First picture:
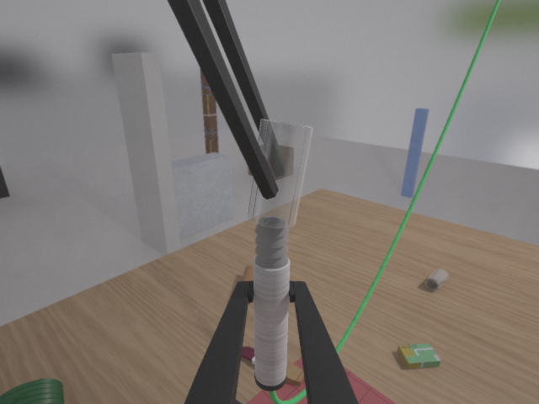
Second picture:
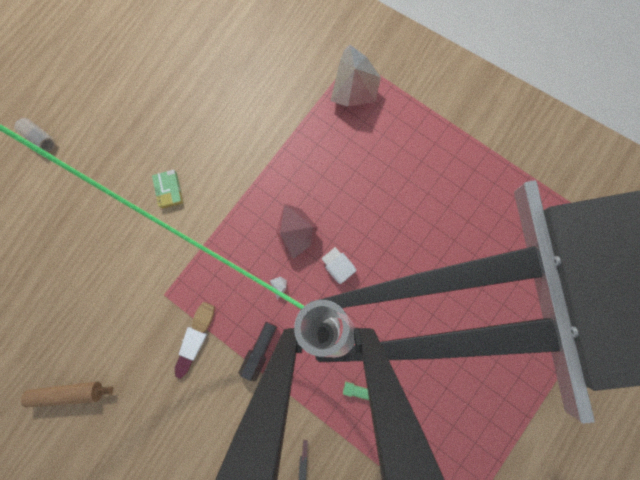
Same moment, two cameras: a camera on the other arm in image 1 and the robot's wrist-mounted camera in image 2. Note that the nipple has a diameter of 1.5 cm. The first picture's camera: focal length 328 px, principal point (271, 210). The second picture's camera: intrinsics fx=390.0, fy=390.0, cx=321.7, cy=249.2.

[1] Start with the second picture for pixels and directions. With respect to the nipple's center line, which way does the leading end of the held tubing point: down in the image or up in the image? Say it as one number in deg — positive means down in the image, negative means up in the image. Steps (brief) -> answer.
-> Leading end at (334, 334)
30 mm back along its center line: (325, 329)
If it were straight, that would be at (332, 340)
The difference has a component of 10.7 px up in the image
At about 2.69 px/mm, that's 10.7 / 2.69 = 4.0 mm
Its back end leans asin(4.0 / 30) = 8° that way, so its leading end points down in the image
Final answer: 8

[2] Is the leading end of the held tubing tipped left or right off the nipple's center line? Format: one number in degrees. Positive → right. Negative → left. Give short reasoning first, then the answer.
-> Leading end at (334, 334)
30 mm back along its center line: (325, 329)
If it were straight, that would be at (332, 340)
The difference has a component of 7.9 px left
At about 2.64 px/mm, that's 7.9 / 2.64 = 3.0 mm
Its back end leans asin(3.0 / 30) = 6° that way, so its leading end points right
Final answer: 6

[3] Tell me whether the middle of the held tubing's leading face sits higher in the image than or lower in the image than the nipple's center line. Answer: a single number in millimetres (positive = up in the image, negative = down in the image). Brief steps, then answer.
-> Leading end at (334, 334), nipple at (321, 335)
Gap along the axis ≈ 2.9 mm
Pushed straight on, it lands at (334, 334)
Its miss has a component of 1.1 px up in the image
Scale that way ≈ 2.21 px/mm
Offset = 1.1 / 2.21 = 0.5 mm
Final answer: 0.5
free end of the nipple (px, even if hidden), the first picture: (272, 220)
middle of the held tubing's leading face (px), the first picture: (271, 219)
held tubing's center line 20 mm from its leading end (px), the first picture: (278, 172)
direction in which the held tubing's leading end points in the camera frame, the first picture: [-0.15, 0.95, 0.29]
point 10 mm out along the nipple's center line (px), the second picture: (320, 336)
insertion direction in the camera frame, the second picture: [0.04, 0.14, 0.99]
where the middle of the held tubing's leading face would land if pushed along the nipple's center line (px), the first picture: (271, 226)

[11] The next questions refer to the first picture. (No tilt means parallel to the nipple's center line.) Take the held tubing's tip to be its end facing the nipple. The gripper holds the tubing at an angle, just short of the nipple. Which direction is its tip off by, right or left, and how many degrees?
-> Left, 8 degrees

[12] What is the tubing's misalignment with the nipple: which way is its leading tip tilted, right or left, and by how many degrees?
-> Left, 8 degrees
